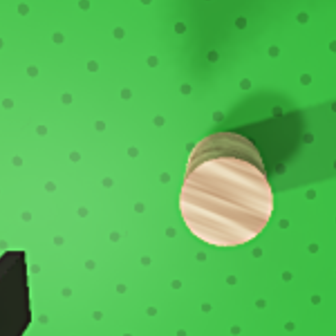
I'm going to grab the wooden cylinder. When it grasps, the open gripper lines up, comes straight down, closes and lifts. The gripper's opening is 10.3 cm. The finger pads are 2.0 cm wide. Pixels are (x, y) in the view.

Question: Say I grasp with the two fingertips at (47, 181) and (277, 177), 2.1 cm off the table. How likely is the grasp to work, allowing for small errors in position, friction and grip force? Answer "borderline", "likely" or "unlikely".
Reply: likely
